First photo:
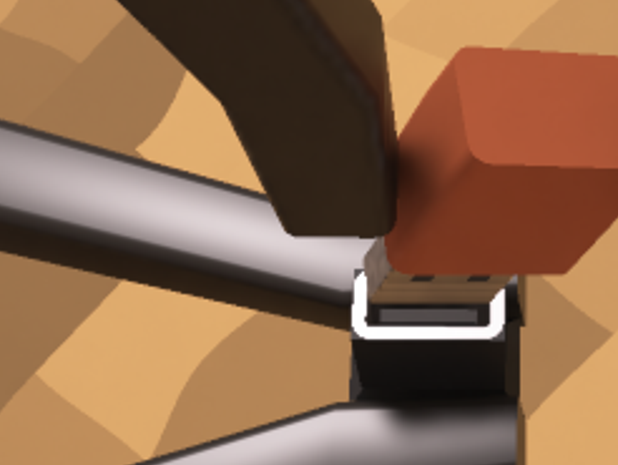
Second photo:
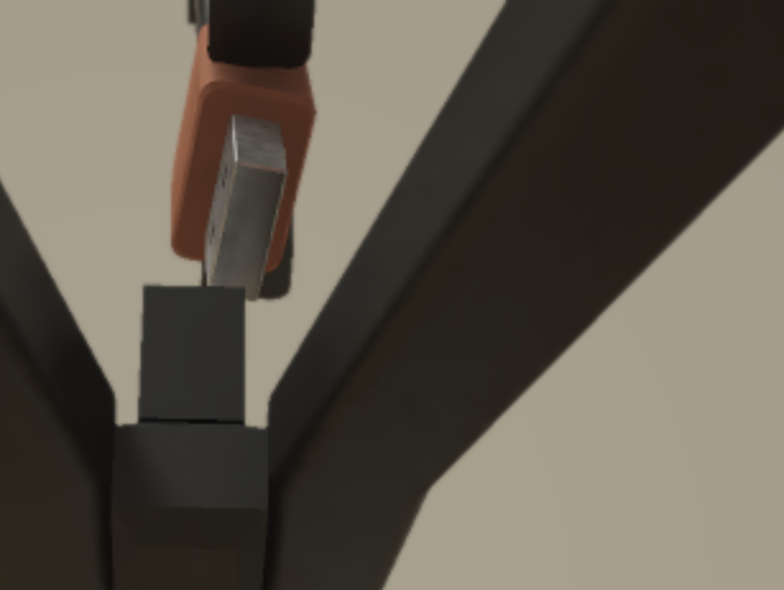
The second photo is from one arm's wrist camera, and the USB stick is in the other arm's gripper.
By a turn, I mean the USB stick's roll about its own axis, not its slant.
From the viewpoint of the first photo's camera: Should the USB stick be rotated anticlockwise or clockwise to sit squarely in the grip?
clockwise

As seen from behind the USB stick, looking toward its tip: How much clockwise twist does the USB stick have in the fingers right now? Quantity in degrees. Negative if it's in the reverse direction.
-10

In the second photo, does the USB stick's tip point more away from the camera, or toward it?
toward

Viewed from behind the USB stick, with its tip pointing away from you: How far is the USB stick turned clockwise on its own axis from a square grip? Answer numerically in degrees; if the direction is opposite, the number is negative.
-10
